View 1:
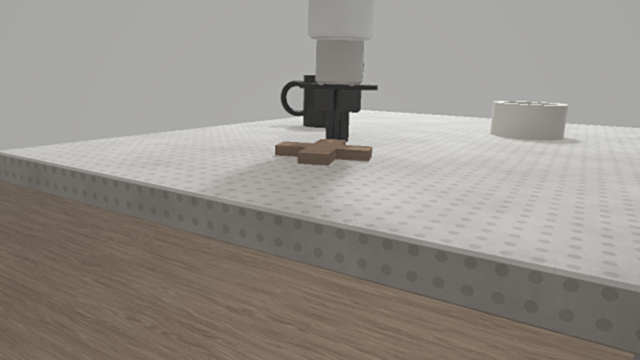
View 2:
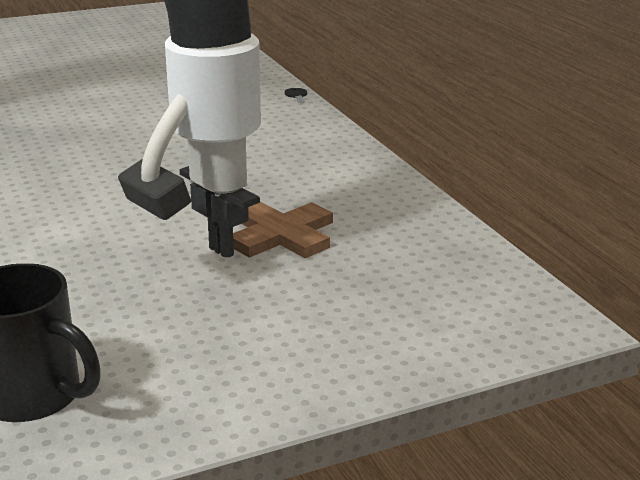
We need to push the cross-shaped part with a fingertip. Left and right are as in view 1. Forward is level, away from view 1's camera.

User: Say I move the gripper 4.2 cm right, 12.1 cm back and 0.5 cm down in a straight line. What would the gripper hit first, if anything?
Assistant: The cross-shaped part
